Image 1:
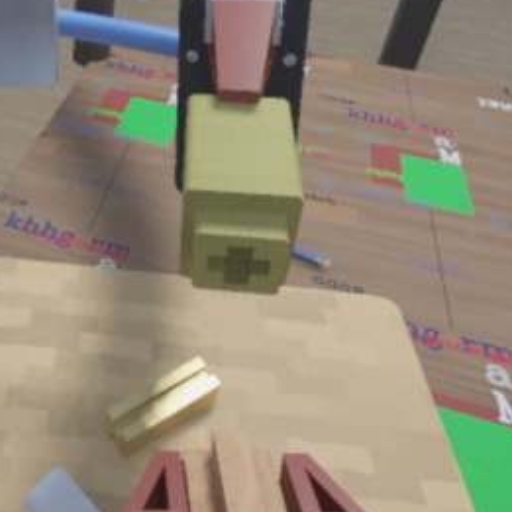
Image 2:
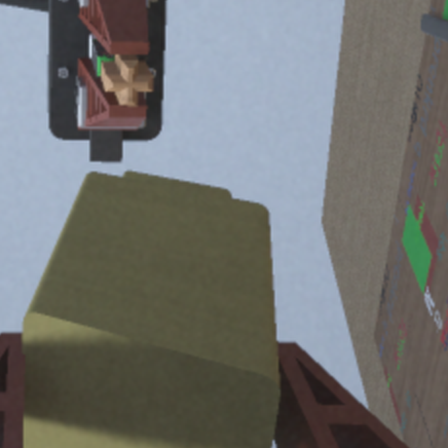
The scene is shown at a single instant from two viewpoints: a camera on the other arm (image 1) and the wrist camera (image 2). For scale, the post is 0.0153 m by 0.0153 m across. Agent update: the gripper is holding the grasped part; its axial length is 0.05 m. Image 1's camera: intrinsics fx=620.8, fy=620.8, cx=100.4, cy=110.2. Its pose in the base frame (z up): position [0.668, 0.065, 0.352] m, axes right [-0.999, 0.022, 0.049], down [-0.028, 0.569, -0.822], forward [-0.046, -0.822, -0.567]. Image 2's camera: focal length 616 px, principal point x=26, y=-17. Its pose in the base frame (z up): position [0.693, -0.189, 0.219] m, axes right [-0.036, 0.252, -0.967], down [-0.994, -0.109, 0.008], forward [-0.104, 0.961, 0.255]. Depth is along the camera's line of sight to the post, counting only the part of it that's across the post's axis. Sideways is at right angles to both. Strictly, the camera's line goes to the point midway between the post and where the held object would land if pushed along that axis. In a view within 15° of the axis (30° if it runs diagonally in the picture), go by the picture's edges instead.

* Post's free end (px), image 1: x=223, y=452
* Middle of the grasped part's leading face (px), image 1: x=237, y=265
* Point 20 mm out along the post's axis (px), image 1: x=208, y=369
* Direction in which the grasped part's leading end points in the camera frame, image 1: [-0.14, 0.62, -0.77]
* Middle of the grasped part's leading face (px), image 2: x=172, y=224
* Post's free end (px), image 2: x=130, y=85
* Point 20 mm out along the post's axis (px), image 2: x=140, y=107
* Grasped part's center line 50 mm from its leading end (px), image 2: x=138, y=419
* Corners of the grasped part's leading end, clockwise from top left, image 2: x=123, y=168, x=232, y=189, x=222, y=279, x=118, y=255
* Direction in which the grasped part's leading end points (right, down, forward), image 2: [0.32, -0.26, 0.91]
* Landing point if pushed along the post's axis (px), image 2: x=134, y=125
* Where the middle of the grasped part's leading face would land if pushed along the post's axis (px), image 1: x=298, y=460

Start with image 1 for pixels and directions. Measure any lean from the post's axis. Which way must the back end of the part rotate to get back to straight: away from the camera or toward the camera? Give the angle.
Away from the camera, 15.3°

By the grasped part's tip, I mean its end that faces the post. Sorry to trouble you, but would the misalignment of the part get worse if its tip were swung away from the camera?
Yes

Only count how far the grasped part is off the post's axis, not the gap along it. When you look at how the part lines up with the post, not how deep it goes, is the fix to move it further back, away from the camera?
No

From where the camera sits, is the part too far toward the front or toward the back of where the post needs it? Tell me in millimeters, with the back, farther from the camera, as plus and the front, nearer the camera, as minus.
+5 mm

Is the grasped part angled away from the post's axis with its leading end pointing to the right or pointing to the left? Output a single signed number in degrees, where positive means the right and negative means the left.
-11.3

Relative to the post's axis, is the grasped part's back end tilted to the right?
Yes
